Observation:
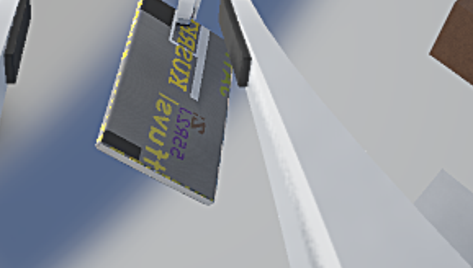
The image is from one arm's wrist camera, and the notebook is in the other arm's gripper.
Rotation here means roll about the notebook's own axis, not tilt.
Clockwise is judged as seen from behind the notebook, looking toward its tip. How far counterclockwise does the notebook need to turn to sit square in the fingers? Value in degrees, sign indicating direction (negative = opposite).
-30
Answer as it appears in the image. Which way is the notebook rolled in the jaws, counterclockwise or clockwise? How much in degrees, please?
30° clockwise
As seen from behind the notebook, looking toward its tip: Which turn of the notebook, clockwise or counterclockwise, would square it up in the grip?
clockwise
